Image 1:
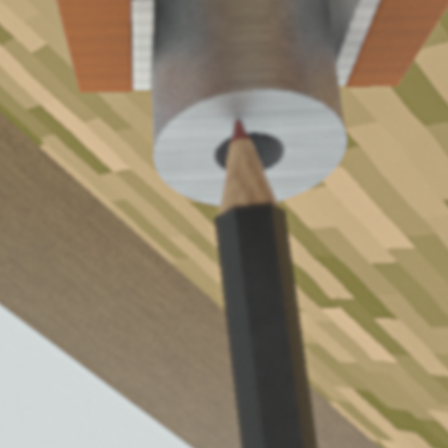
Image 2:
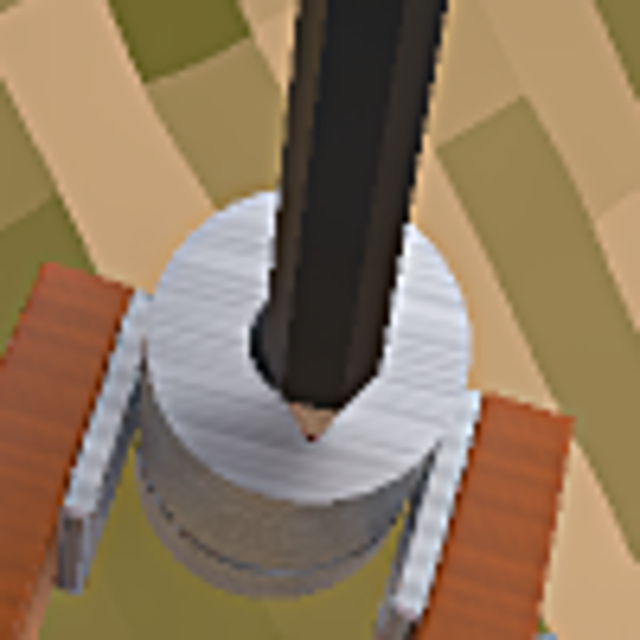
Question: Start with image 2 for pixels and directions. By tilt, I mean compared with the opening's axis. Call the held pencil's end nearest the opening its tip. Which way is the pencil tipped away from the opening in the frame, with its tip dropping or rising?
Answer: dropping
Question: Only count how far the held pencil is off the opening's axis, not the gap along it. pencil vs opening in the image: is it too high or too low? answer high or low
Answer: low
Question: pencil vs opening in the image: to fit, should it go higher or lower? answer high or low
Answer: high
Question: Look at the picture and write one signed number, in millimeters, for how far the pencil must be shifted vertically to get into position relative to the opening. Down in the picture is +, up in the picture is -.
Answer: -6.4 mm
